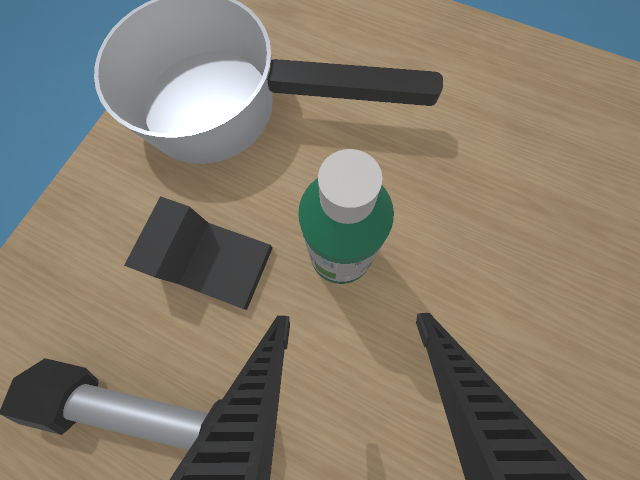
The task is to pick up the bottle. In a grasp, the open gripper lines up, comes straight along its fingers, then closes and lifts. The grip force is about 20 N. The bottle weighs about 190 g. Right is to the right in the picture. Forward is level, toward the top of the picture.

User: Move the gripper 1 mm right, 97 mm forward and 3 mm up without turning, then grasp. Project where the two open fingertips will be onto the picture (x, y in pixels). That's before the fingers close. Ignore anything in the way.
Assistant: [295, 137] and [406, 133]

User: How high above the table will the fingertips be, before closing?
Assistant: 120 mm

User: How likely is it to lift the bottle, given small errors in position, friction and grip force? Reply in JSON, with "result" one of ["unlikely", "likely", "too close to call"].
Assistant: {"result": "likely"}
